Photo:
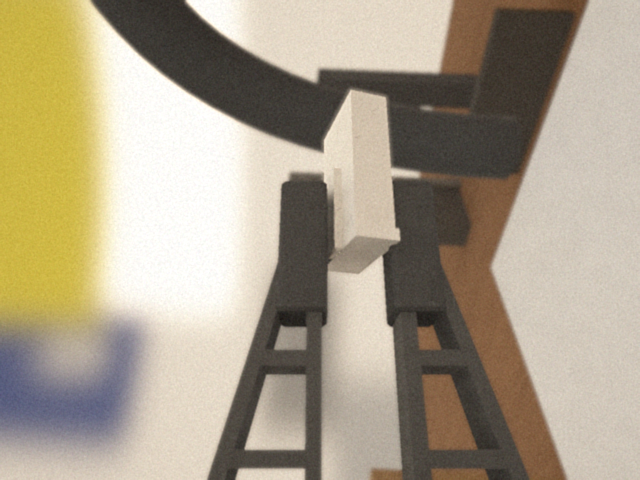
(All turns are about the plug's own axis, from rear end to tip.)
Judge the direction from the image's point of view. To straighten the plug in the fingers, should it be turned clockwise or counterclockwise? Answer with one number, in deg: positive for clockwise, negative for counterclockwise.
-17
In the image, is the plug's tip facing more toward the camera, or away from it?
away
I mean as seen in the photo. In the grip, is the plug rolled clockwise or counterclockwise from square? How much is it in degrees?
clockwise, 17 degrees
